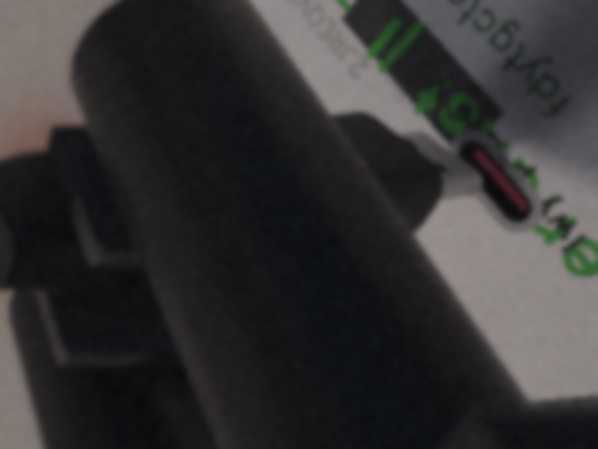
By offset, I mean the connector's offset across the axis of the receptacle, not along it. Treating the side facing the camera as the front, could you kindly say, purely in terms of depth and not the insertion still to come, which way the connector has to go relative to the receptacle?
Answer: Toward the front
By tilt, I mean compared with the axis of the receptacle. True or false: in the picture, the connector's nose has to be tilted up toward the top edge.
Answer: True
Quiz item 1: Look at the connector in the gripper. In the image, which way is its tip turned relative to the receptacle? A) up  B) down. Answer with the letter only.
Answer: B
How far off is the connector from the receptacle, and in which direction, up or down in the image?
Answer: 3 mm up
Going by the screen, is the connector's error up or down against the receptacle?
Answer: The error is up on the screen.
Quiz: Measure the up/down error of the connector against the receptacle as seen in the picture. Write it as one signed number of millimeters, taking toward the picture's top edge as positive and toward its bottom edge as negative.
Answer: +3 mm
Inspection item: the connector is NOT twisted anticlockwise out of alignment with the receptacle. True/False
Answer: False
